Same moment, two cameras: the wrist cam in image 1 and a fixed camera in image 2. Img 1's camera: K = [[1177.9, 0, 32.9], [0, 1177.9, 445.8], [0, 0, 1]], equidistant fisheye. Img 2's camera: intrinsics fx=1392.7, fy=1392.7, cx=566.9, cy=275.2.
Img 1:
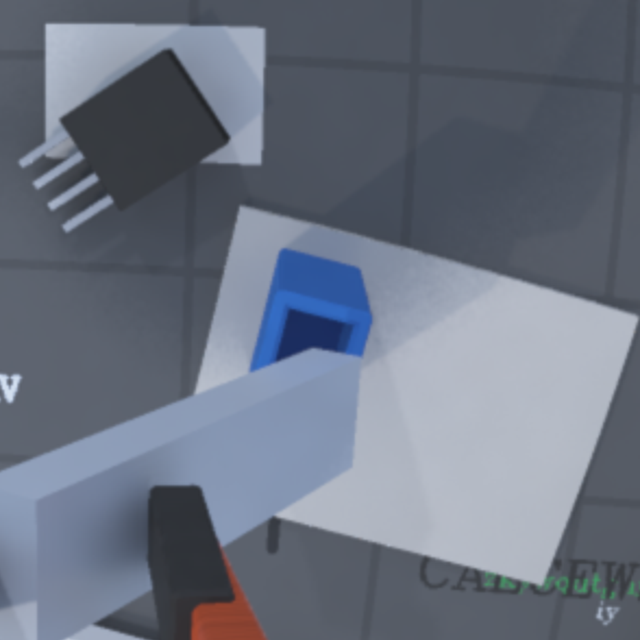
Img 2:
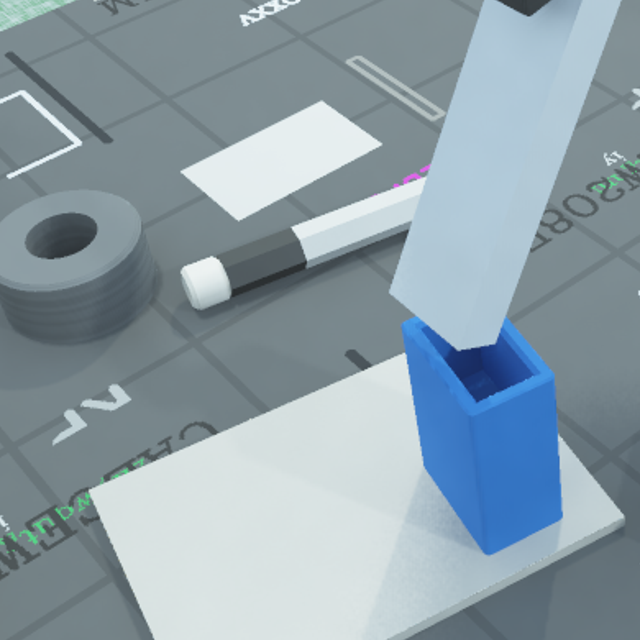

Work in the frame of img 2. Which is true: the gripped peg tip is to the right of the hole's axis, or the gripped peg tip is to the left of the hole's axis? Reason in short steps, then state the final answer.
Tip at (441, 318), hole at (476, 348)
Gap along the axis ≈ 8.7 mm
Pushed straight in, it lands at (446, 354)
Its miss has a component of 30.0 px to the left
Scale that way ≈ 5.83 px/mm
Offset = 30.0 / 5.83 = 5.1 mm
=> Left
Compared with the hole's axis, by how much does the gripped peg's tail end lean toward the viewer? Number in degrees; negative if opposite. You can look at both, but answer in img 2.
-15
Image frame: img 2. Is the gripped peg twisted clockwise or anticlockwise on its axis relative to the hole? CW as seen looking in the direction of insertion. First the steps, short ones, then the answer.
Across its tip, its midline runs from (408, 290) to (476, 347)
Matched to the hole, that would run from (416, 289) to (467, 347)
So it's rolled about 12° anticlockwise
=> Anticlockwise
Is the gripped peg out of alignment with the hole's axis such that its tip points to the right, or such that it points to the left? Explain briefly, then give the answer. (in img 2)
Tip at (441, 318)
50 mm back along its center line: (537, 41)
If it were straight, that would be at (408, 67)
The difference has a component of 133.6 px to the right
At about 6.74 px/mm, that's 133.6 / 6.74 = 19.8 mm
Its tail end leans asin(19.8 / 50) = 23° that way, so its tip points to the left
=> Left
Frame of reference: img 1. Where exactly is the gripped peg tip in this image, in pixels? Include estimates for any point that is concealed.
(332, 407)
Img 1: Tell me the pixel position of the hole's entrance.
(305, 376)
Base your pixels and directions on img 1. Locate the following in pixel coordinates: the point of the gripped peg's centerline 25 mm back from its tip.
(257, 445)
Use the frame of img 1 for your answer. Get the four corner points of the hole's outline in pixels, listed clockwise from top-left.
(288, 309), (354, 326), (321, 441), (258, 424)
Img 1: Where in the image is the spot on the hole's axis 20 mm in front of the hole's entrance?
(305, 414)
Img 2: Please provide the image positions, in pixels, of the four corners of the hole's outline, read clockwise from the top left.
(419, 325), (475, 301), (534, 372), (476, 399)
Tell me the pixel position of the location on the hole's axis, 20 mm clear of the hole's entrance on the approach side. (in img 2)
(466, 261)
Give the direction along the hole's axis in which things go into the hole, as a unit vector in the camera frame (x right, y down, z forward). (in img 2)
[0.03, 0.74, 0.67]
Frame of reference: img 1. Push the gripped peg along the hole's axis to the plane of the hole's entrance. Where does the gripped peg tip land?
(331, 391)
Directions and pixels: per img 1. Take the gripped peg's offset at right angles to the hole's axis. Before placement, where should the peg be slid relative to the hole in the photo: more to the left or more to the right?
It should be slid more to the left.
